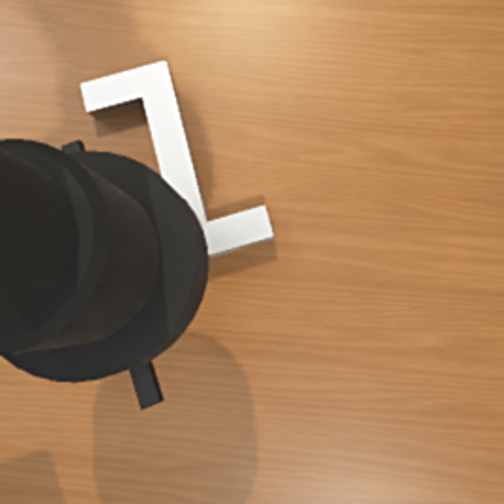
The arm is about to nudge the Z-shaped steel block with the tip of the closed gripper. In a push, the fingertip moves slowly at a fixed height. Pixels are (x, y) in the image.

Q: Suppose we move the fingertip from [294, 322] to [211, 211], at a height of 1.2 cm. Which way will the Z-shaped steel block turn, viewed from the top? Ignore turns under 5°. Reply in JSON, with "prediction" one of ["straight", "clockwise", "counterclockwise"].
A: {"prediction": "straight"}
